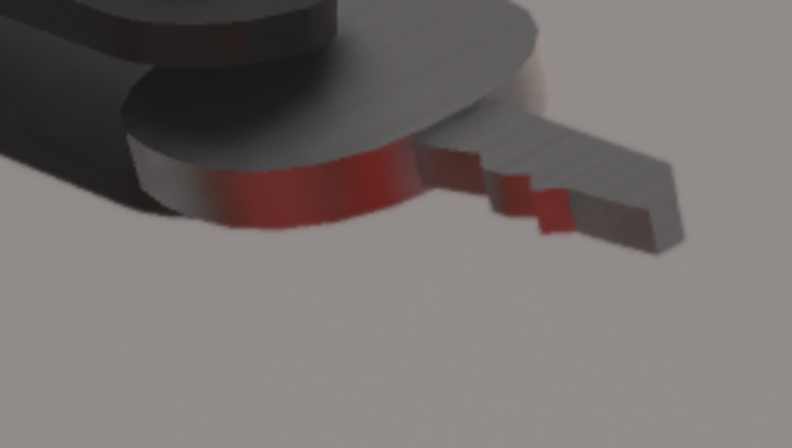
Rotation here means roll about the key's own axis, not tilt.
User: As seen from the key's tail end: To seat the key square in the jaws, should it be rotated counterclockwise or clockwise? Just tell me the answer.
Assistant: Counterclockwise
